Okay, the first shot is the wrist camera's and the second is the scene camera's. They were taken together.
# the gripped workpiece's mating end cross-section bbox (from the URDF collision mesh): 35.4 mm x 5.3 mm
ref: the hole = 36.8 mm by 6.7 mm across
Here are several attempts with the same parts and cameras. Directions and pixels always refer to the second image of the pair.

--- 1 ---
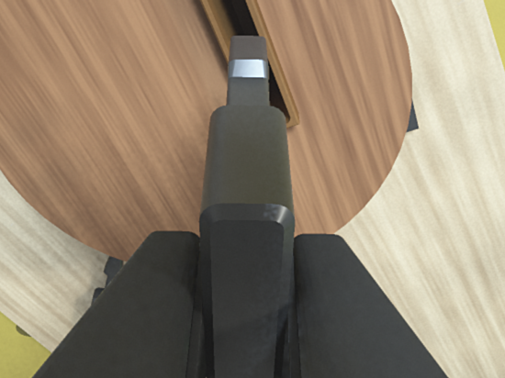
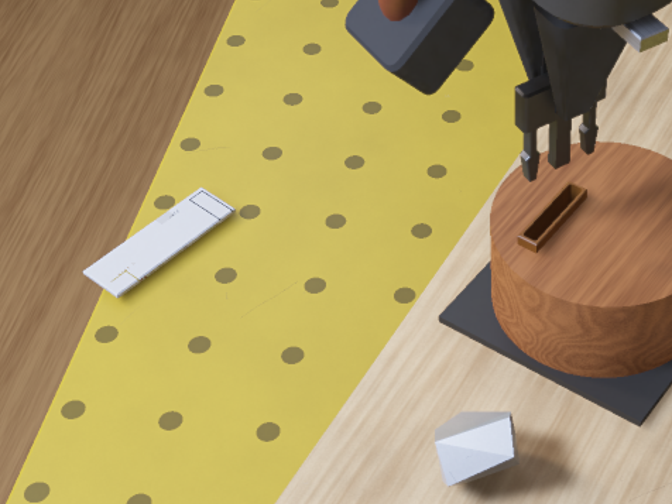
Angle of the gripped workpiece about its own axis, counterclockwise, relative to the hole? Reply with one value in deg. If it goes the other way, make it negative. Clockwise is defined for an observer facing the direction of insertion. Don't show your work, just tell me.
-22
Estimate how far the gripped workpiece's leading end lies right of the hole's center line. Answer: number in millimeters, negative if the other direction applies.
1.7
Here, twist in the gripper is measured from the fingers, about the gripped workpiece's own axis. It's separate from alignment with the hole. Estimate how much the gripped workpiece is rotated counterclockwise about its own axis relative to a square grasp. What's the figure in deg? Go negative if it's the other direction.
0
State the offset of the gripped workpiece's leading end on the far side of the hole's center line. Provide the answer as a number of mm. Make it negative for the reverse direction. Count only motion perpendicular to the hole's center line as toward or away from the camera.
1.4
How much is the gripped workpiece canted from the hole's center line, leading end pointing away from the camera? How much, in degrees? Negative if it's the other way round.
0
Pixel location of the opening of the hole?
(553, 211)
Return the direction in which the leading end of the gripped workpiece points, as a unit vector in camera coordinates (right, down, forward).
[-0.05, 0.61, 0.79]

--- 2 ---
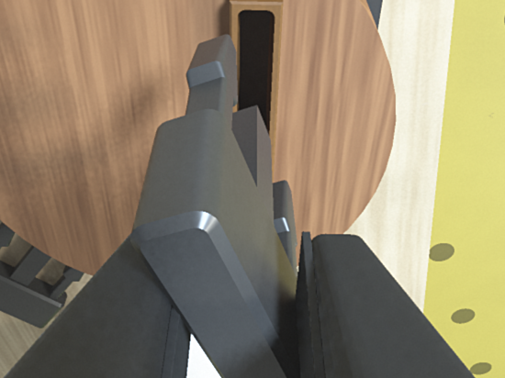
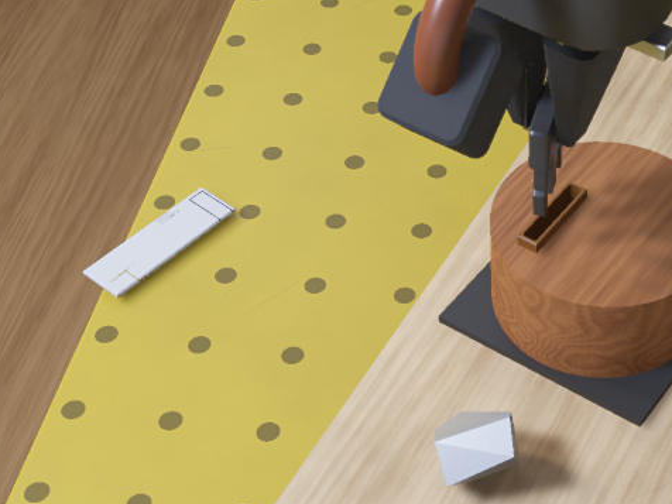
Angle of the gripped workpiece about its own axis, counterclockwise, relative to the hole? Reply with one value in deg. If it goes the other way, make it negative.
21
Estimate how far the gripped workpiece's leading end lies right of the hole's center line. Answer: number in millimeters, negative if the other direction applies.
-2.6
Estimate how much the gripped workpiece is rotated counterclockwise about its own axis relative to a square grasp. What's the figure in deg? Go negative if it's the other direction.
21
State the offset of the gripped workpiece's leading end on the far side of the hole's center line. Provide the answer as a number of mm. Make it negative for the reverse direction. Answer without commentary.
-5.9
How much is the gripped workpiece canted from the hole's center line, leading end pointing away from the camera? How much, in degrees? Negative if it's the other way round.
0
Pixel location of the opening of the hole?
(553, 211)
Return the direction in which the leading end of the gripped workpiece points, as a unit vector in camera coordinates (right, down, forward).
[-0.05, 0.61, 0.79]

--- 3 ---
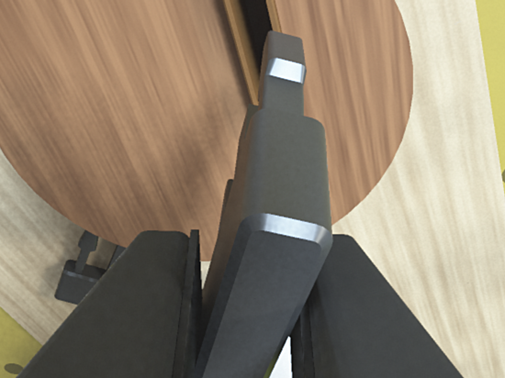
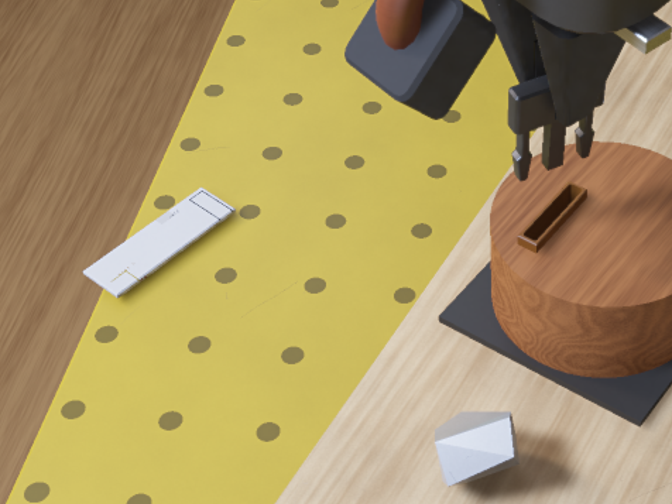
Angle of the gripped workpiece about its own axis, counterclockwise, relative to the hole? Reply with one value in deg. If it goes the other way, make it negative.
-27
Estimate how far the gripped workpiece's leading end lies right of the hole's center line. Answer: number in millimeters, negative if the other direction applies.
-1.0
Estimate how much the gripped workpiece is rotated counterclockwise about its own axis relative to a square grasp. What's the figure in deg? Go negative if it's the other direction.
-12
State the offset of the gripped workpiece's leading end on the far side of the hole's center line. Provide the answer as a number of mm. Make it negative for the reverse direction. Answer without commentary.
-2.1
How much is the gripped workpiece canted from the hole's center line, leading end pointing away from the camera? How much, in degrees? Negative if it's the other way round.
3
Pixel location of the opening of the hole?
(553, 211)
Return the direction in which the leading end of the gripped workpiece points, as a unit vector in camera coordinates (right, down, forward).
[-0.09, 0.57, 0.81]

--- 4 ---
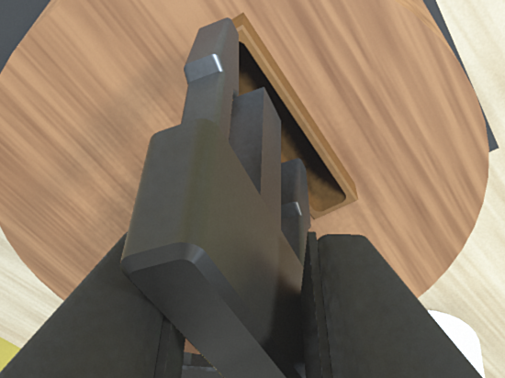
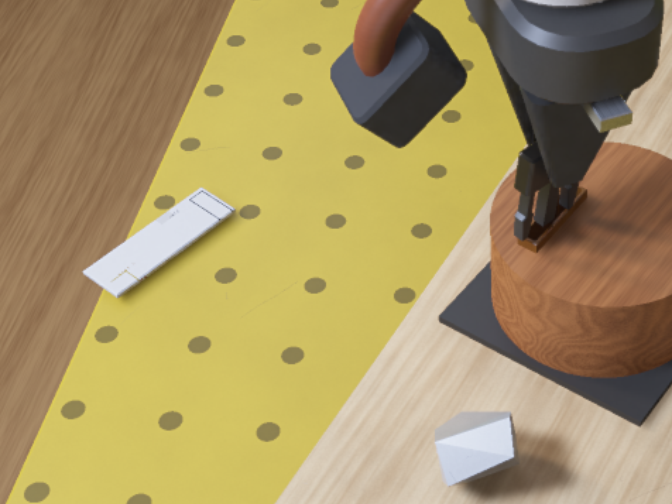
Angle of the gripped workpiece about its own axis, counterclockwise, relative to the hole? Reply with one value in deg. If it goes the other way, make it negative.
-9
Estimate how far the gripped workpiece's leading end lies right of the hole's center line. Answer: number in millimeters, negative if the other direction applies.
-3.8
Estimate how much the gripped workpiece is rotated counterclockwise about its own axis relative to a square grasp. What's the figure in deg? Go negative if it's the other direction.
25
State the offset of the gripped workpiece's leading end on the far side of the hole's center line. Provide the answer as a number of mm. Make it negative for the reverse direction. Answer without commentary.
-6.7
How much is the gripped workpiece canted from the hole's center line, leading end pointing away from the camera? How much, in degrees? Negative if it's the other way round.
-1
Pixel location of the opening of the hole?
(553, 211)
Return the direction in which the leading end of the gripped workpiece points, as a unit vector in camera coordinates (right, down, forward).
[-0.16, 0.62, 0.76]
